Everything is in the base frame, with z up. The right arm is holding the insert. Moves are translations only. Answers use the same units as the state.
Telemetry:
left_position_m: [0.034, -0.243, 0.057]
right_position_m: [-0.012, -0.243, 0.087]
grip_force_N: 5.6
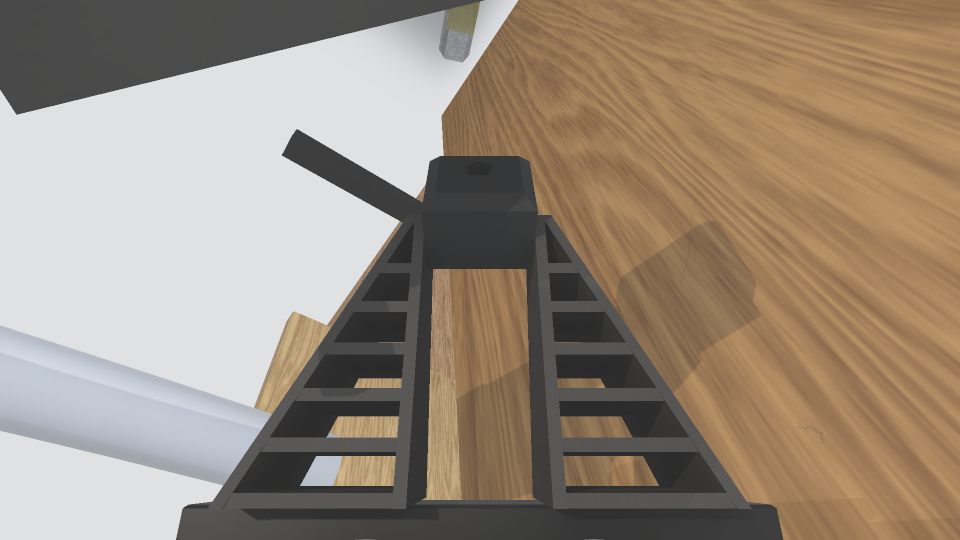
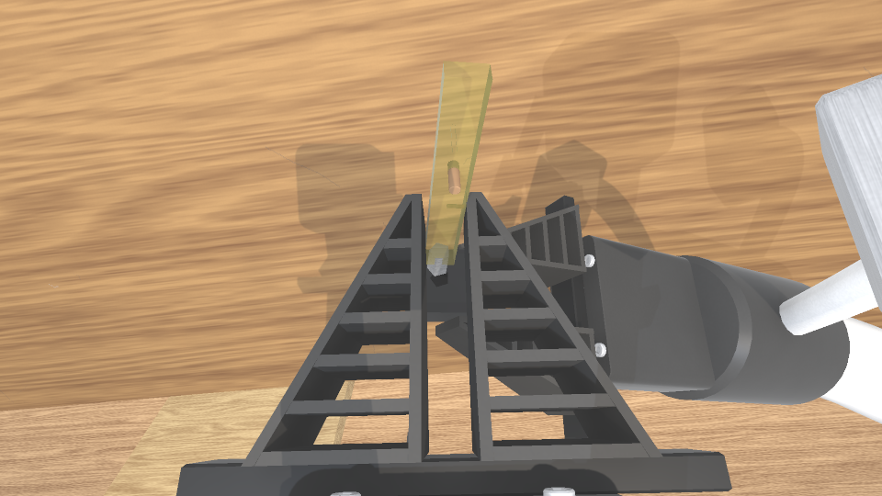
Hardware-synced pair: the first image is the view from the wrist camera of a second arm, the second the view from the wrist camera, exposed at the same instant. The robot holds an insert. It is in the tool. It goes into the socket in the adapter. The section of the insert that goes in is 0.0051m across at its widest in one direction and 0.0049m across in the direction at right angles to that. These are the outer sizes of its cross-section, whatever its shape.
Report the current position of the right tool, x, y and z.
[-0.012, -0.243, 0.087]
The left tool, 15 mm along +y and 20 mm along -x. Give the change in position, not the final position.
[-0.020, 0.015, 0.000]
